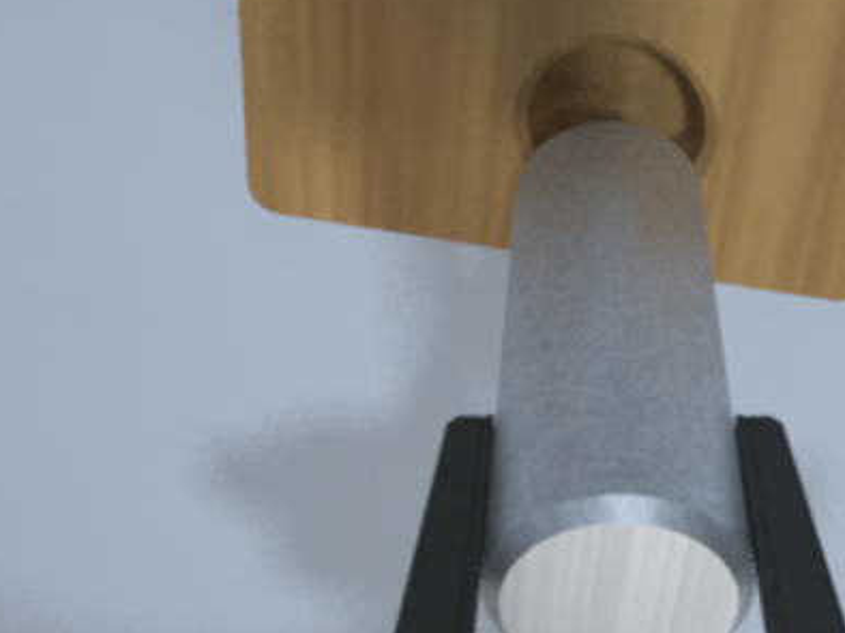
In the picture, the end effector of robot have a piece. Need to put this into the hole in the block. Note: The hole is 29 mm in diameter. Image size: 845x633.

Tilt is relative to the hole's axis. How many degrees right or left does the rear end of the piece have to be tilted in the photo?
8° left.

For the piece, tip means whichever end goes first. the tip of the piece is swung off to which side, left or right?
left

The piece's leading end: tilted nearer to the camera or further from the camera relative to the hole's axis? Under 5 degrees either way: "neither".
neither

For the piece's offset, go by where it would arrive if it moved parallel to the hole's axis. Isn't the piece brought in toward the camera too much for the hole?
No
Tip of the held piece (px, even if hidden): x=608, y=196
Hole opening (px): x=614, y=130
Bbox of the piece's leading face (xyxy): [528, 126, 688, 262]
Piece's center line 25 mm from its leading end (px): x=610, y=294
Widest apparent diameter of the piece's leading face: 160 px
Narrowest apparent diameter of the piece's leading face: 135 px
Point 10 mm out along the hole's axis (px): x=607, y=159
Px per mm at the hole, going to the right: 6.2
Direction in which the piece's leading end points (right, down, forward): [0.00, -0.58, 0.81]
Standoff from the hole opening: 12 mm
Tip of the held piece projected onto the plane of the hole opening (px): x=616, y=160
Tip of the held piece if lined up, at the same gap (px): x=606, y=165
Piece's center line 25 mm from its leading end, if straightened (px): x=588, y=286
